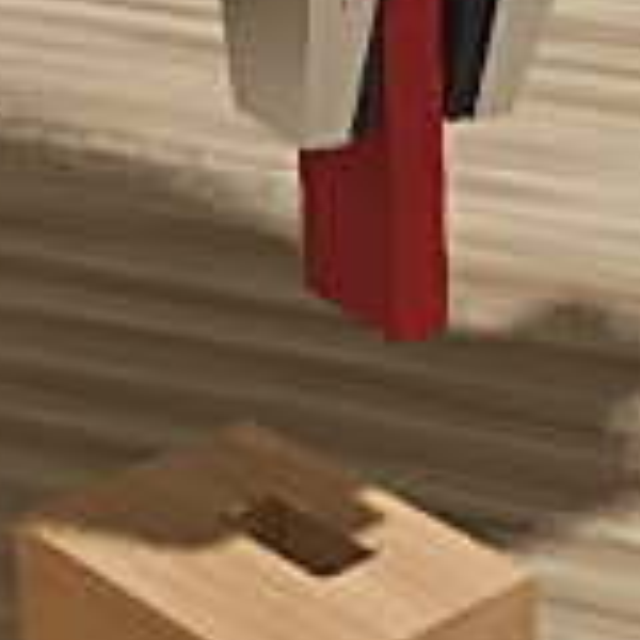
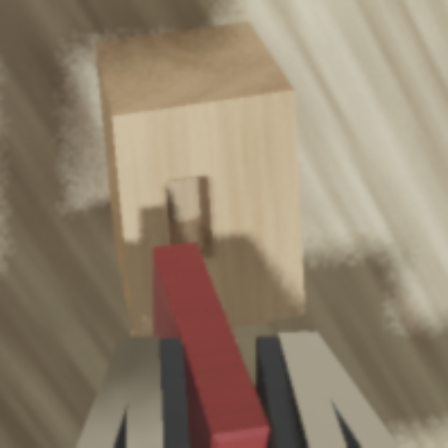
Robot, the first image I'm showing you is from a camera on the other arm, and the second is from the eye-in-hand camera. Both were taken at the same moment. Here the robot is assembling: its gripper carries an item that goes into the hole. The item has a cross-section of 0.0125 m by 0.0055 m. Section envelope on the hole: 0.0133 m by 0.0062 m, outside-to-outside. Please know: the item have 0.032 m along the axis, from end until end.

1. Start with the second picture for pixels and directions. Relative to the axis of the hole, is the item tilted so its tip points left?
yes

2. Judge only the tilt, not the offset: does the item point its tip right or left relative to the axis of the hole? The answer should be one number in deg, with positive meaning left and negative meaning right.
+1.9

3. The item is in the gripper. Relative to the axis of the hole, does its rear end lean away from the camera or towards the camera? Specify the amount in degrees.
towards, 1.4 degrees

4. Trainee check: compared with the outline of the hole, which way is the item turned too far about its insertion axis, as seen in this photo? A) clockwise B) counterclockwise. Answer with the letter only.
A

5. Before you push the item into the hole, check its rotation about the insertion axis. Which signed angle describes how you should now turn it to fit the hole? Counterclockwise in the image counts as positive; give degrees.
+4.6°

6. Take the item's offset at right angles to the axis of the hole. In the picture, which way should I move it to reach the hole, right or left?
right

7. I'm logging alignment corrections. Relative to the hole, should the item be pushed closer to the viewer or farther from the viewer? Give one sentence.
It should be pushed farther from the viewer.

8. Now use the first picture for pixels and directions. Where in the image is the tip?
(376, 309)

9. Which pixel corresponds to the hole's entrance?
(299, 532)

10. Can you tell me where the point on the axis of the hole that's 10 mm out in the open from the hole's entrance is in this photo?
(294, 426)

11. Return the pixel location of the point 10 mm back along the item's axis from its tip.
(371, 199)

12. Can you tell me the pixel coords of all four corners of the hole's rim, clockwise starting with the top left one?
(220, 516), (276, 491), (380, 549), (323, 576)

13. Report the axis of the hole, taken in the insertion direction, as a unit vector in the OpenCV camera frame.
[0.06, 0.93, 0.36]

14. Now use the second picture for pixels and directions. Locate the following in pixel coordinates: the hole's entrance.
(190, 222)

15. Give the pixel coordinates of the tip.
(174, 289)

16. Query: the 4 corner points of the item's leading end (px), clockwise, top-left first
(155, 247), (193, 243), (192, 329), (155, 334)

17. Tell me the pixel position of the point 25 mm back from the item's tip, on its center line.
(223, 437)

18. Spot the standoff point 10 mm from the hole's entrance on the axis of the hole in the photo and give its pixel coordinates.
(204, 263)

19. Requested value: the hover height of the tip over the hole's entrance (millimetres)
20.4 mm

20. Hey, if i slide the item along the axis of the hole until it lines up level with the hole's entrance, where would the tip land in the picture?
(150, 200)

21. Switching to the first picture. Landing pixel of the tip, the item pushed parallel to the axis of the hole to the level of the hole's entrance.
(384, 529)

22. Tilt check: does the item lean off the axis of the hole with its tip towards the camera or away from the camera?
away

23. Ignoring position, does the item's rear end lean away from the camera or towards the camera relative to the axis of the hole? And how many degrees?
towards, 2.4 degrees
